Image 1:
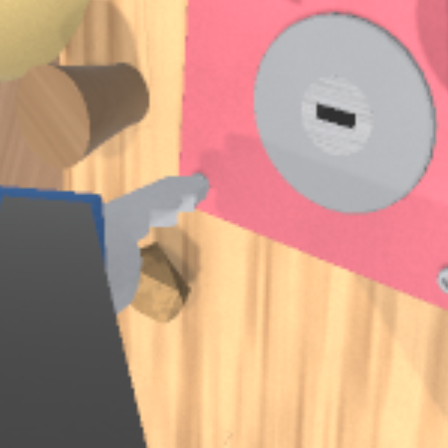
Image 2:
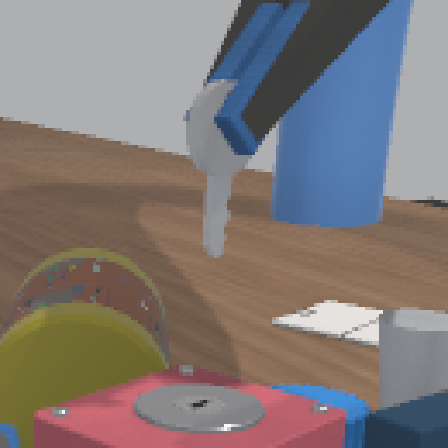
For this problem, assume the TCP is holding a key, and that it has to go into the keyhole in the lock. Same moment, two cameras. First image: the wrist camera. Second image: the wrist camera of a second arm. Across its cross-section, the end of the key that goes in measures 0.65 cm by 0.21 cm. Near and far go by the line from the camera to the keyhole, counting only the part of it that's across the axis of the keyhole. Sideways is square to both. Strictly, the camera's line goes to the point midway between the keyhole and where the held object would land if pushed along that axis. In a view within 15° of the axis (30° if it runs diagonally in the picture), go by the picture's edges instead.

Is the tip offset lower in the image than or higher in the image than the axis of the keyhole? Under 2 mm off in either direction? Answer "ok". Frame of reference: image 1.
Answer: ok

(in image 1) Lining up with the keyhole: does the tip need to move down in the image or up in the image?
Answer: Up

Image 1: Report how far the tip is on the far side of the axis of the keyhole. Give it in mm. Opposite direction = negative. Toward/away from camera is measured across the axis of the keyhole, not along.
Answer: -2.0

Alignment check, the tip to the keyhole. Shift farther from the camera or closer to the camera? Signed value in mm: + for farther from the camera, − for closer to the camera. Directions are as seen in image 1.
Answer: 2.0
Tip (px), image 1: (201, 186)
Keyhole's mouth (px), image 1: (335, 116)
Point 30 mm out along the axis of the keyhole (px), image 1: (214, 169)
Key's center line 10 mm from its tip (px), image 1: (151, 209)
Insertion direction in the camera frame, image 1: [0.67, -0.22, 0.71]
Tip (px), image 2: (214, 256)
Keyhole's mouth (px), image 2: (199, 404)
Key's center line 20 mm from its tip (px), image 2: (220, 167)
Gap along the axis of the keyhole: 35.7 mm
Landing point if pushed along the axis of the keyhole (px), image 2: (205, 401)
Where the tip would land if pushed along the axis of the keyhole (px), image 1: (349, 119)
